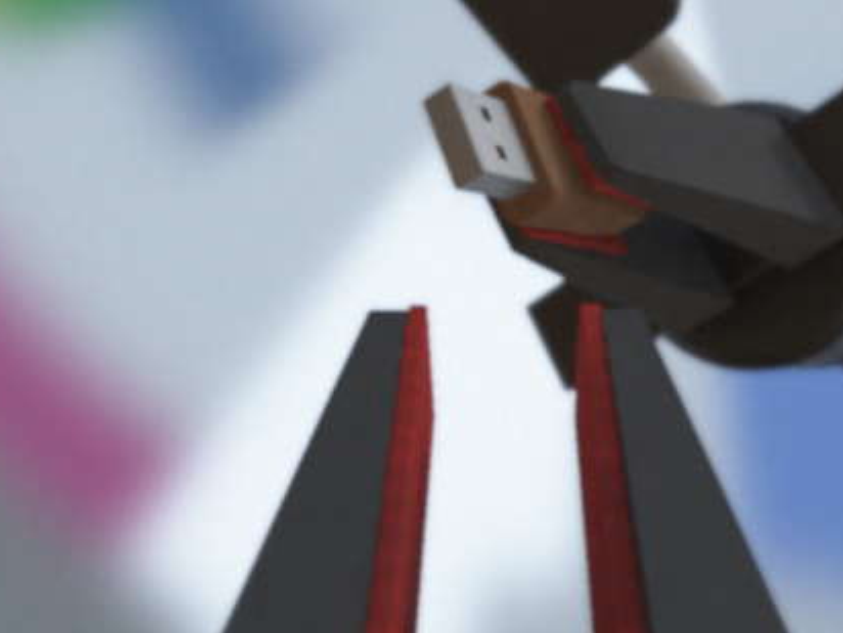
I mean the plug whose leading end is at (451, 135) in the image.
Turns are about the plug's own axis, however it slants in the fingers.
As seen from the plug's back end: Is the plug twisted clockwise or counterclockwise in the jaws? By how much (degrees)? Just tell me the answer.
7° counterclockwise
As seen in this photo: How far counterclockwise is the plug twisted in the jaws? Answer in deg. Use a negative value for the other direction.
-7
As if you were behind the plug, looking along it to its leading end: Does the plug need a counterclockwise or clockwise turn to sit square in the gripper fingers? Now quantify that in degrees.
7° clockwise
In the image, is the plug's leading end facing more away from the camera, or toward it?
Toward
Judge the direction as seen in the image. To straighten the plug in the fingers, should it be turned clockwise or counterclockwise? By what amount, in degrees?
7° counterclockwise
